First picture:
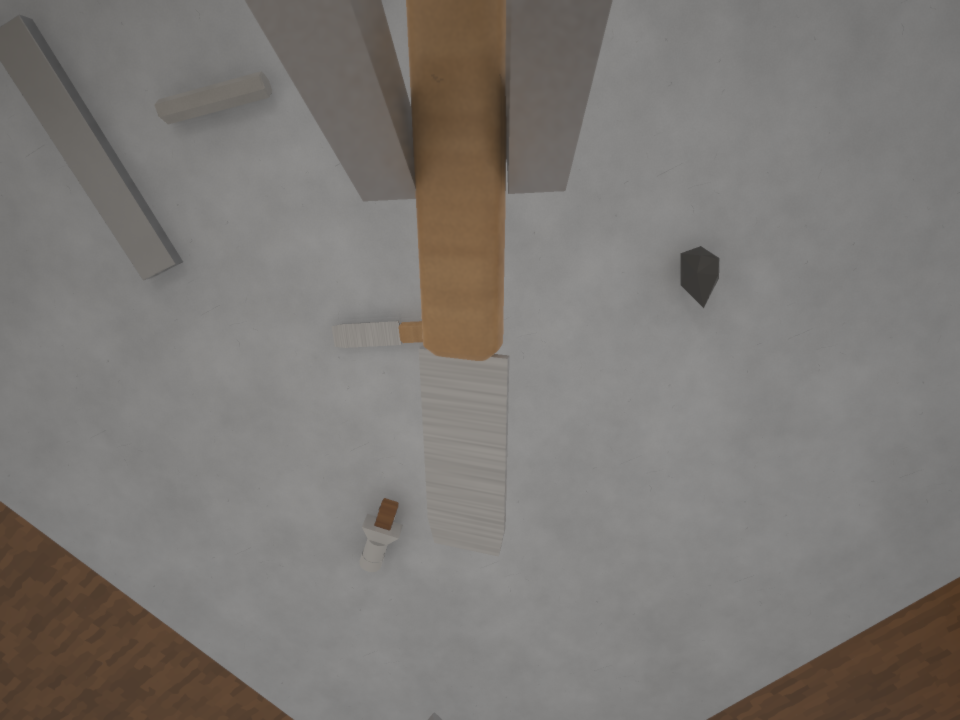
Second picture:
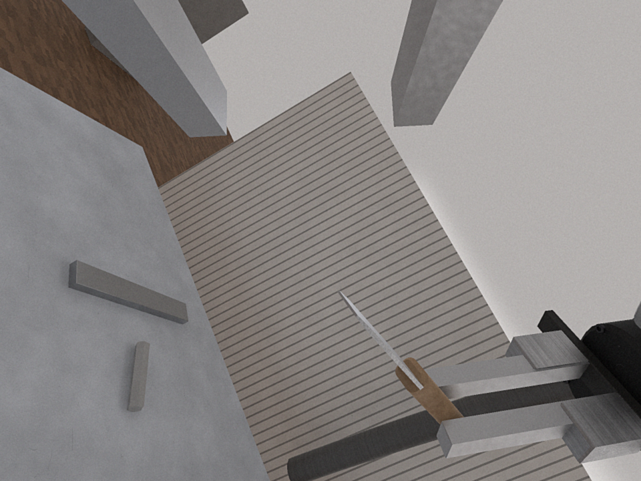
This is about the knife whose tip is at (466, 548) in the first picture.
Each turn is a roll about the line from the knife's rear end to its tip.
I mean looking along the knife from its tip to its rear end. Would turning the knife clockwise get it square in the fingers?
yes
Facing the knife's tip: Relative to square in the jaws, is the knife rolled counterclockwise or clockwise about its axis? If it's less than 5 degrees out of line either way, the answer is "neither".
counterclockwise
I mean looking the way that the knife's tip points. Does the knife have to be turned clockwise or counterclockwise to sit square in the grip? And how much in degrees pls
counterclockwise, 15 degrees
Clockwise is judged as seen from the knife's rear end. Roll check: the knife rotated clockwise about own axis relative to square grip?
yes
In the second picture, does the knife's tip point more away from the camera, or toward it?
toward
